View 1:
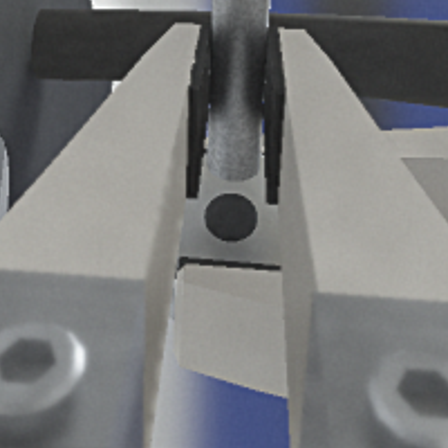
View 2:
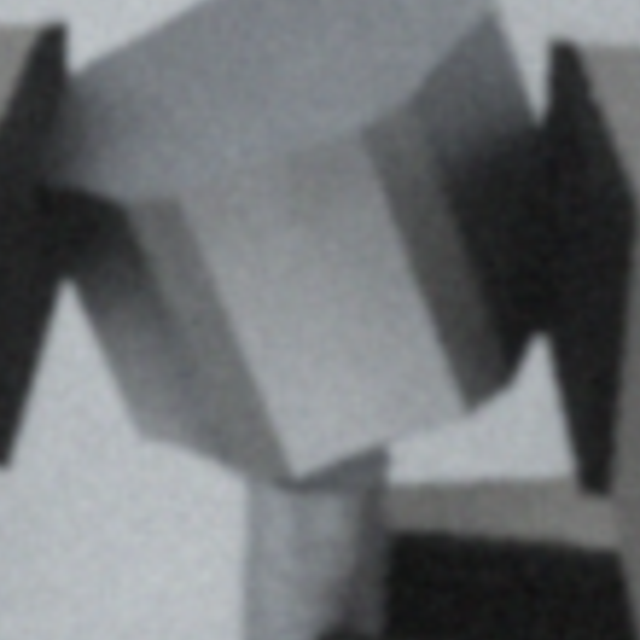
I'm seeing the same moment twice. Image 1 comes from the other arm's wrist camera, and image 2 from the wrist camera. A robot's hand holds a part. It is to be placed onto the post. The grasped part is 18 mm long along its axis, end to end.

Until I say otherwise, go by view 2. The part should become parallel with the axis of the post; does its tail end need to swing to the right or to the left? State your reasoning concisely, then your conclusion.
Leading end at x=352, y=323
10 mm back along its center line: x=295, y=180
If it were straight, that would be at x=358, y=170
The difference has a component of 62.5 px to the left
At about 17.37 px/mm, that's 62.5 / 17.37 = 3.6 mm
Its tail end leans asin(3.6 / 10) = 21° that way, so its leading end points to the right
Answer: Right
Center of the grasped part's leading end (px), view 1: x=231, y=216
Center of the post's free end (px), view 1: x=233, y=165
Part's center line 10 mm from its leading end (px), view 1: x=230, y=246
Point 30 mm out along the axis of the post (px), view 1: x=227, y=305
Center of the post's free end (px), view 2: x=318, y=453
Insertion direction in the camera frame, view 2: [-0.01, 0.95, 0.32]
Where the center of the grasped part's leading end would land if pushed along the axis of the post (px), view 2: x=346, y=454
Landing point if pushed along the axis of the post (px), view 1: x=233, y=171
